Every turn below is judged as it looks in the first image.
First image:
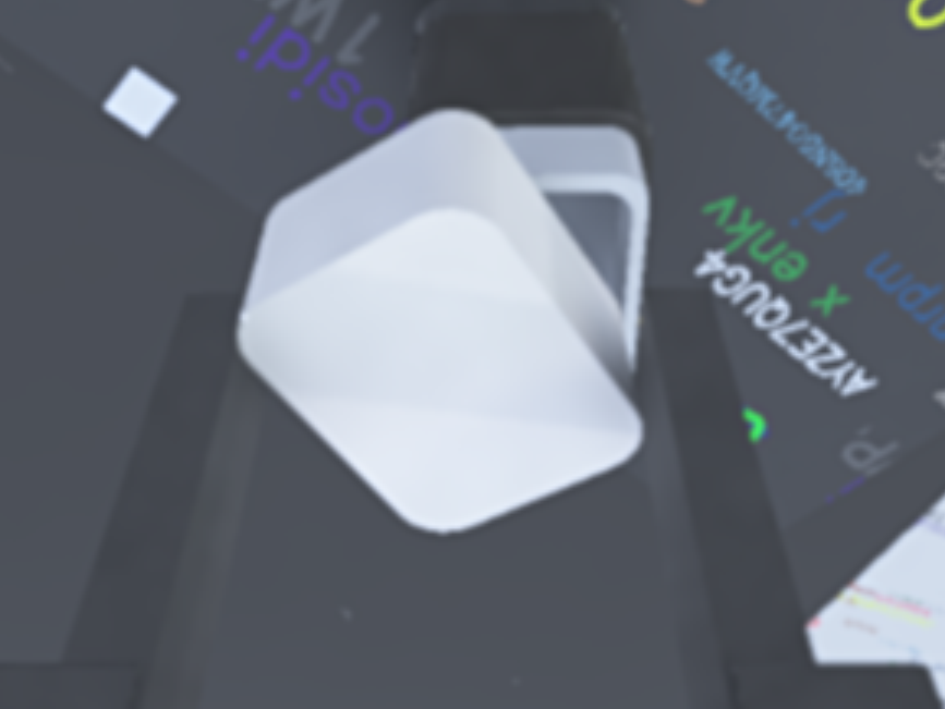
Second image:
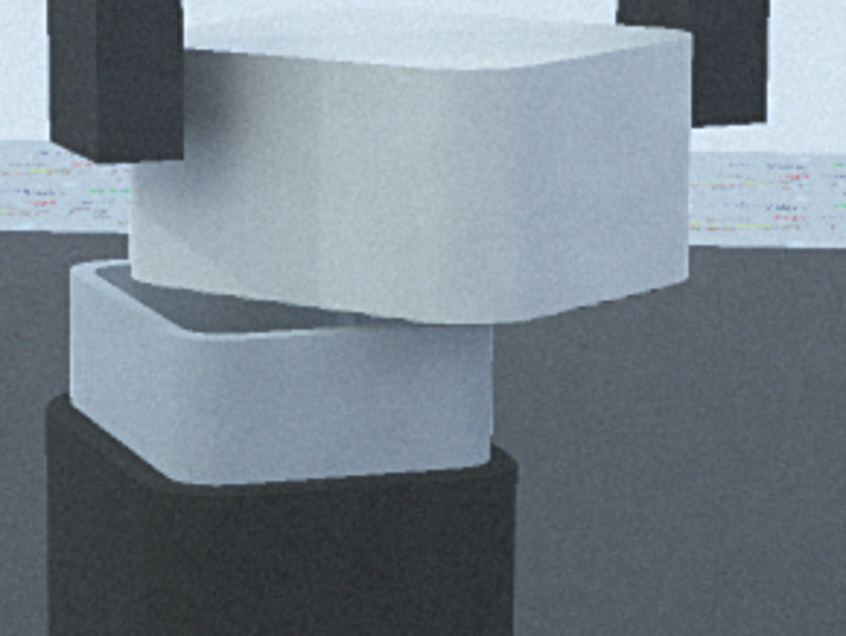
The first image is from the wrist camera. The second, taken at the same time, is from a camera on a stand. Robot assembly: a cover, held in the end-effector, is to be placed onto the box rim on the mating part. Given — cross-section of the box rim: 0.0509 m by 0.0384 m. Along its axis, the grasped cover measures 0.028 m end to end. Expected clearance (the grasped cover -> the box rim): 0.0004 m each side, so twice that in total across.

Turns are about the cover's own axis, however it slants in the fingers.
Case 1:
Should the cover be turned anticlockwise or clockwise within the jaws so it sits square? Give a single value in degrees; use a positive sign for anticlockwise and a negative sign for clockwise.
-32

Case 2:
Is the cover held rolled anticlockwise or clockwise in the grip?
anticlockwise
